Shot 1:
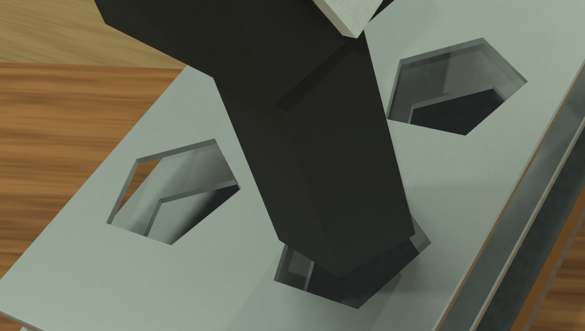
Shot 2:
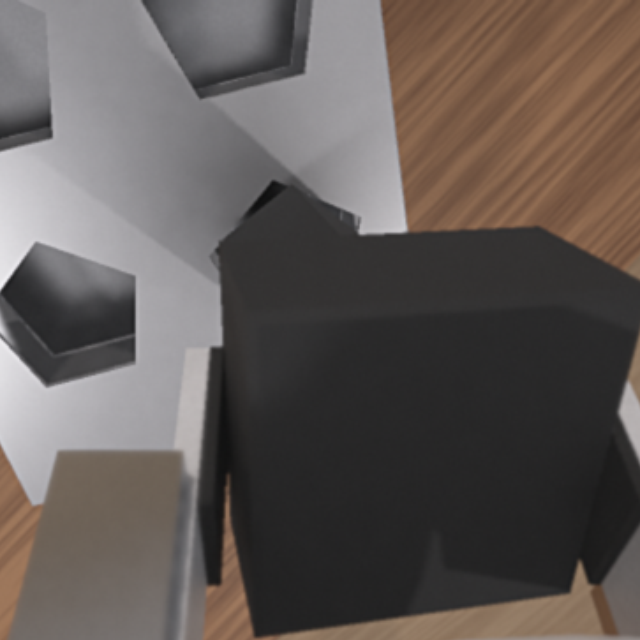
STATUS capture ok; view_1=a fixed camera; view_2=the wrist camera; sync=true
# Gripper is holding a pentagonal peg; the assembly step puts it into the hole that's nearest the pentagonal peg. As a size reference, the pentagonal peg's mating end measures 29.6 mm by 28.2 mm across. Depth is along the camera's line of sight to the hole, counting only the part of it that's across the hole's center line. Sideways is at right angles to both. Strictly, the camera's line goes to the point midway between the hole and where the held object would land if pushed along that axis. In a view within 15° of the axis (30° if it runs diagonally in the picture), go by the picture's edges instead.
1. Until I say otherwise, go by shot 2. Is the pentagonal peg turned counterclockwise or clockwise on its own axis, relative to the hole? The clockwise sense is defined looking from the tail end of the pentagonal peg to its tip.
Clockwise

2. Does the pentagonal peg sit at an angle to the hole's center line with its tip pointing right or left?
Left

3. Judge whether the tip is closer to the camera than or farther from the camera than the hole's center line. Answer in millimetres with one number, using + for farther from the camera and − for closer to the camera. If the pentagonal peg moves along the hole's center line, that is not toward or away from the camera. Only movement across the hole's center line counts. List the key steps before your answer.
Shot 2: tip at [291, 257], hole at [290, 260]
Shot 1: tip at [348, 219], hole at [348, 241]
Let g be the gap along the axis, d the offset away from shot 2's camera, and s the offset to the right in shot 2
s ≈ 0.5 mm
In shot 2 it looks -0.5 mm out along the axis: 0.36 g + 0.93 d = -0.5
In shot 1 it looks 4.4 mm out along the axis: 0.67 g - 0.63 d - 0.39 s = 4.4
Solving: g = 4.7 mm, d = -2.3 mm
Final answer: -2.3

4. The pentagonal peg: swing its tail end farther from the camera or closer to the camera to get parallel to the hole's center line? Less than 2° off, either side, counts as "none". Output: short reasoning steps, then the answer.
Tip at [291, 257]
50 mm back along its center line: [353, 351]
If it were straight, that would be at [344, 359]
The difference has a component of 3.4 px closer to the camera
At about 5.46 px/mm, that's 3.4 / 5.46 = 0.6 mm
Its tail end leans asin(0.6 / 50) = 1° that way, so its tip points farther from the camera
Final answer: none
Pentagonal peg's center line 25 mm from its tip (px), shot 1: [321, 137]
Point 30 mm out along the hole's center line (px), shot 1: [311, 146]
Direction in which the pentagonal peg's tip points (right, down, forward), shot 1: [0.25, 0.69, 0.68]
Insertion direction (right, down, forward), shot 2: [-0.17, -0.52, 0.84]
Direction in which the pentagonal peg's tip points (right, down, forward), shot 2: [-0.19, -0.49, 0.85]
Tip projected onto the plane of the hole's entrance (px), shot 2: [287, 250]
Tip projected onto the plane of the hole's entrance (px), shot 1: [353, 233]
